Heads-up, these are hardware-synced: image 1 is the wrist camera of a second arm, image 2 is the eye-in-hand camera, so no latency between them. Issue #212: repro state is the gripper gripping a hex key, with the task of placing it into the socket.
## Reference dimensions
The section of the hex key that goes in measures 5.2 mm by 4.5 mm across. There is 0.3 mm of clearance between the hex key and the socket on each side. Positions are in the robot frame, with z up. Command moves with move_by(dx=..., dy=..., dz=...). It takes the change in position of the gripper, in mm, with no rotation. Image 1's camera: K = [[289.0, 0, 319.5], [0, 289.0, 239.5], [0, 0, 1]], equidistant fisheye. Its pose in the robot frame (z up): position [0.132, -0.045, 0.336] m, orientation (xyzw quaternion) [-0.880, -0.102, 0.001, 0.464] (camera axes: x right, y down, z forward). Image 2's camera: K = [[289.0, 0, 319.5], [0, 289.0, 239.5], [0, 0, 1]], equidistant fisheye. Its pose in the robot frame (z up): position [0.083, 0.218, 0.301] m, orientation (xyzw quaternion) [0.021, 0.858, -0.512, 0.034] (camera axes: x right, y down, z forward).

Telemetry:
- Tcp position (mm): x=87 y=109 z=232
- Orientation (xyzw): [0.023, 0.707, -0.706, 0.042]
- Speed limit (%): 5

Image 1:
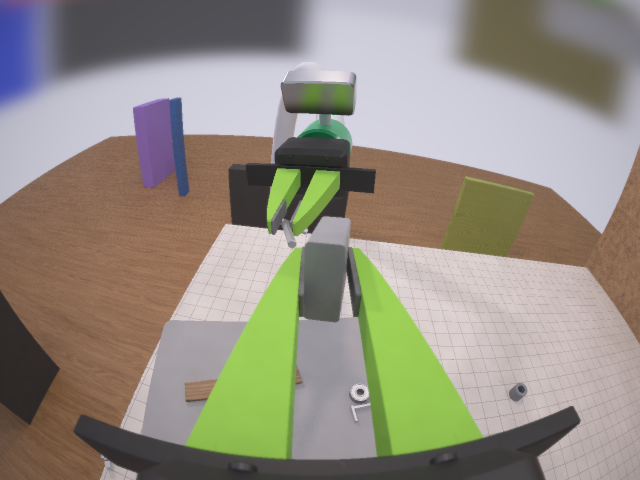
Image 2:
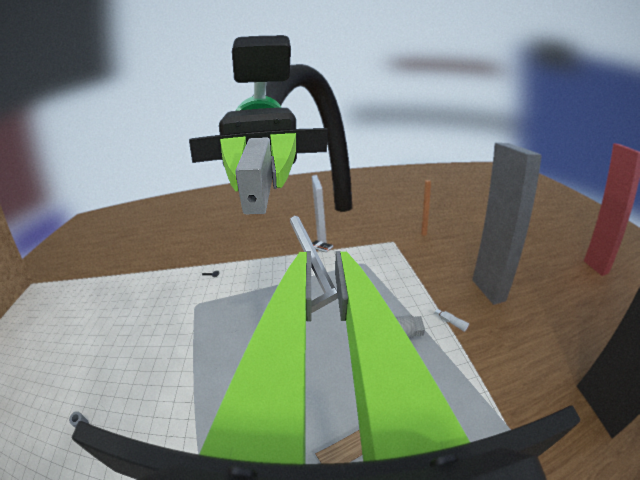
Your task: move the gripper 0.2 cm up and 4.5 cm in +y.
move_by(dx=0, dy=45, dz=2)
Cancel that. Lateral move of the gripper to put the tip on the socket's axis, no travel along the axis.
move_by(dx=24, dy=1, dz=4)
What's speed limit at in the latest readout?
5%
